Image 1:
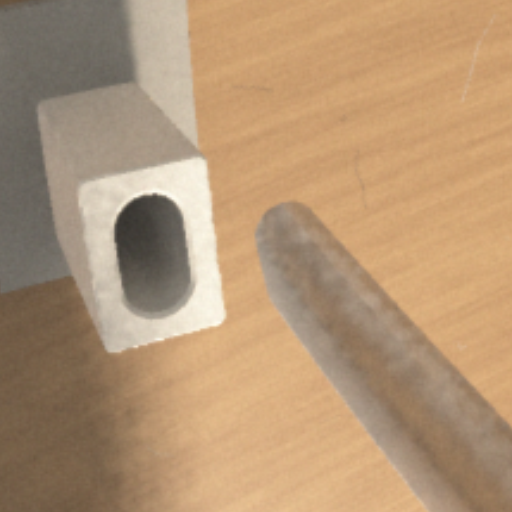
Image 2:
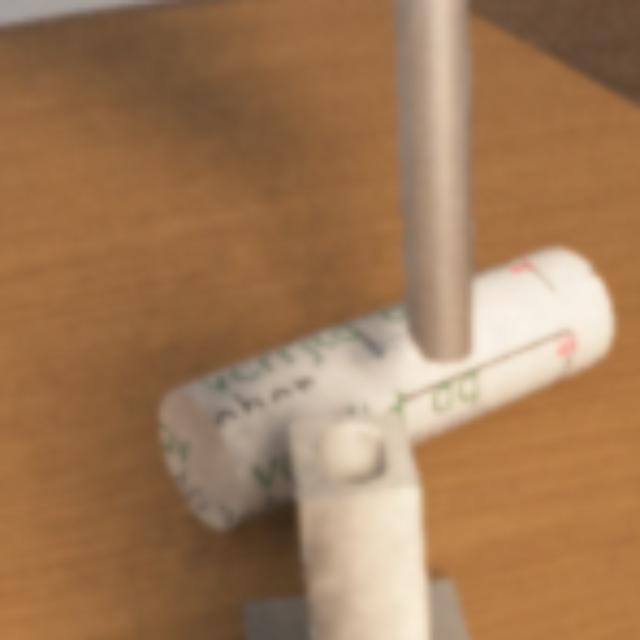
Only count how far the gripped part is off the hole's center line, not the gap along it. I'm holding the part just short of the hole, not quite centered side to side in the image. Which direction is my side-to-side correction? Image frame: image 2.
Leftward.

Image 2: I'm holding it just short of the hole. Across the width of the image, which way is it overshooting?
To the right.

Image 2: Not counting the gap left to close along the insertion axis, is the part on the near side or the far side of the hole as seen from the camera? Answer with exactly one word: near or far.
far

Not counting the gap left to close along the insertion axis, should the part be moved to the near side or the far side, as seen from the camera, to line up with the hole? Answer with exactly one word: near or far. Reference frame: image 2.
near

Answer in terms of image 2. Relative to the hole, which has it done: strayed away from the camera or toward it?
away

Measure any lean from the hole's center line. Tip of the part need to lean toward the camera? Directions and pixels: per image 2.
Yes

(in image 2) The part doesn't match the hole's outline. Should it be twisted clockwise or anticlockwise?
clockwise

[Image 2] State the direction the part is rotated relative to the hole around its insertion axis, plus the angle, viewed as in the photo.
counterclockwise, 8°

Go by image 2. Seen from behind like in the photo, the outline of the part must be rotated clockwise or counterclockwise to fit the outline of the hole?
clockwise
